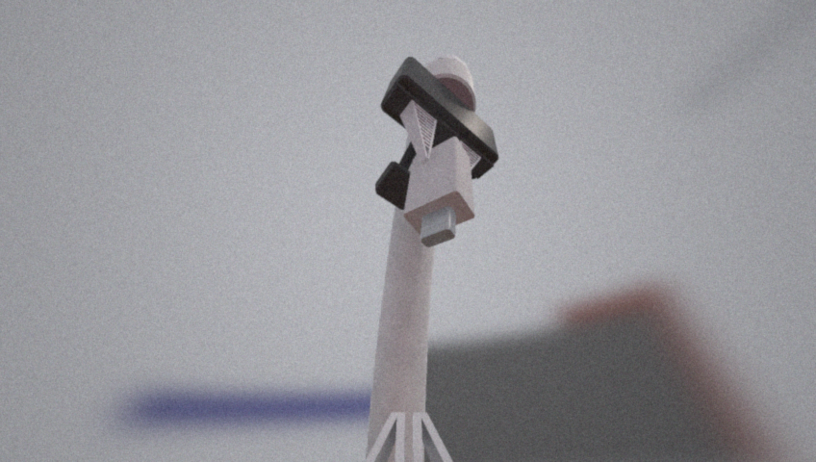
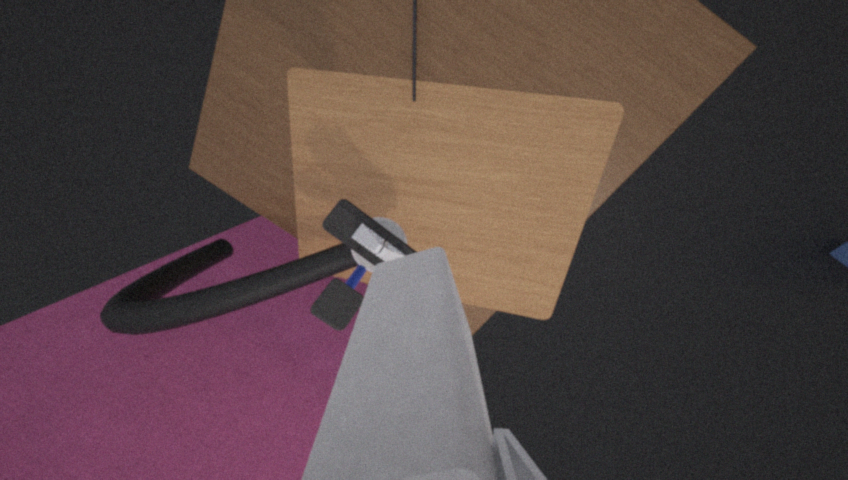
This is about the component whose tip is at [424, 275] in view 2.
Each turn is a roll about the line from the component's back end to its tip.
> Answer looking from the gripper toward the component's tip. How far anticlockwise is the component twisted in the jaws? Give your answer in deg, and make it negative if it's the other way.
+18

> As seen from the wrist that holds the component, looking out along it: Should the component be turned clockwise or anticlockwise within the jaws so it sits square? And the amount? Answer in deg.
clockwise, 18°

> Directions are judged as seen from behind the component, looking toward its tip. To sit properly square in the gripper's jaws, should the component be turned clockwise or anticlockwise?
clockwise
